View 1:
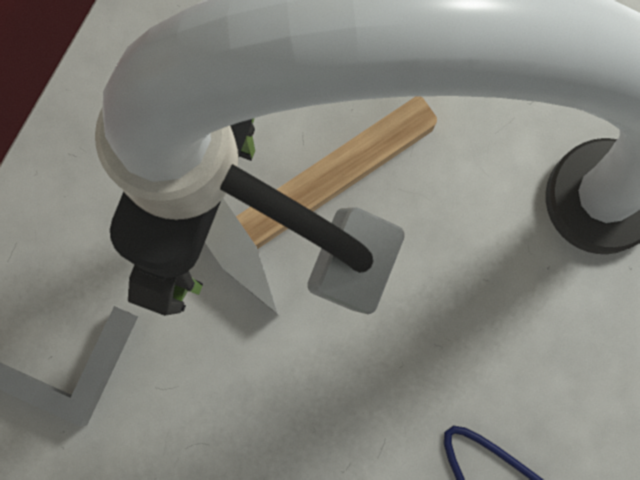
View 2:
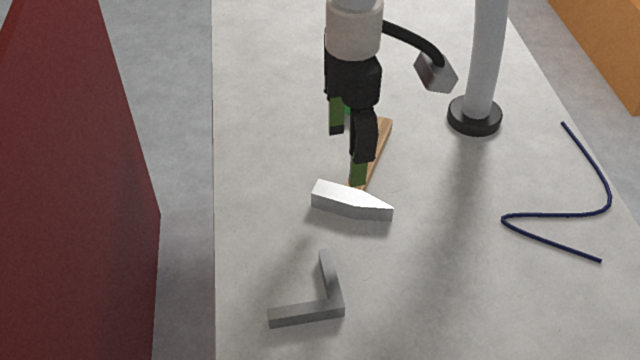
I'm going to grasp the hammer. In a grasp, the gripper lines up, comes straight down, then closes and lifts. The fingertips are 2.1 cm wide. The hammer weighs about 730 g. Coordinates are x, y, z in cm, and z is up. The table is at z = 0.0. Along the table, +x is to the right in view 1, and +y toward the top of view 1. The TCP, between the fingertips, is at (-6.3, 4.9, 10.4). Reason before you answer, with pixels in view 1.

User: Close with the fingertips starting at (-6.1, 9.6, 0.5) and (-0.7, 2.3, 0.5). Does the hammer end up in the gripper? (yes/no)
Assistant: Open fingertips: (229, 178) and (297, 270)
Their height above the table: 0.5 cm
Way in: clear.
The fingers overlap it by 1.8 cm from their tips.
Width at the pads: 2.7 cm
Once gripped, the pads press on it head-on.
Weight: about 730 g
Center of mass: (236, 233), 2.2 cm horizontally from the middle of where it's gripped
The pads can hold that.
Answer: yes
